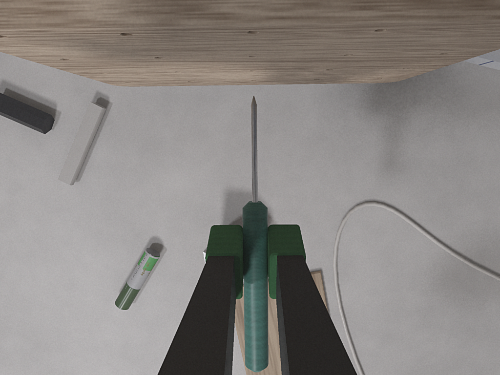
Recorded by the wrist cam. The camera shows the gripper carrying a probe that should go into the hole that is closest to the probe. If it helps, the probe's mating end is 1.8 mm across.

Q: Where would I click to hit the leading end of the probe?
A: (253, 95)
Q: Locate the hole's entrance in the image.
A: (253, 56)
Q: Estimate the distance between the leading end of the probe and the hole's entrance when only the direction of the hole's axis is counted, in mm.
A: 11.0
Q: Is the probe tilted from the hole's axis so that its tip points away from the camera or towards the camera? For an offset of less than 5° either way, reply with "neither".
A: neither
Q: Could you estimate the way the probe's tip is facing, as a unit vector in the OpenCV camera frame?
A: [-0.01, -0.99, -0.16]
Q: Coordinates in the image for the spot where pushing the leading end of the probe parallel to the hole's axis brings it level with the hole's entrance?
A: (253, 56)
